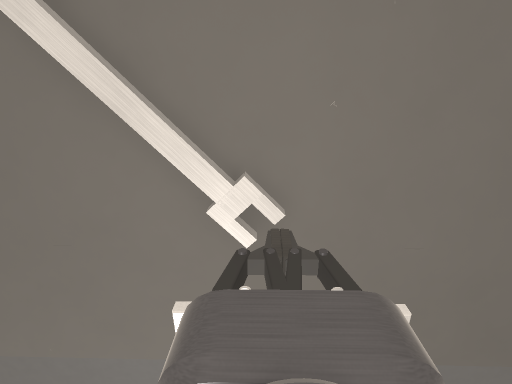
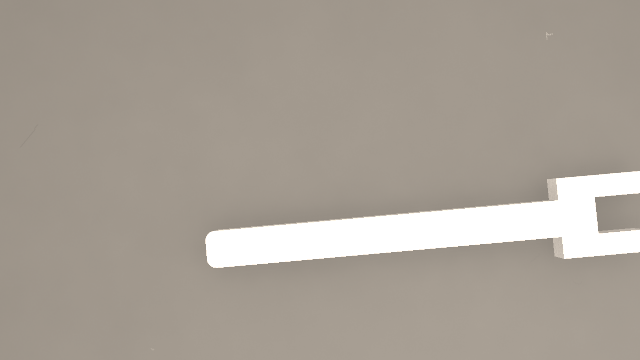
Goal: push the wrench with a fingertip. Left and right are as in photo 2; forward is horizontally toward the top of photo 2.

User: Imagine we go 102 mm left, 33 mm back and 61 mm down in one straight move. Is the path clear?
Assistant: No.
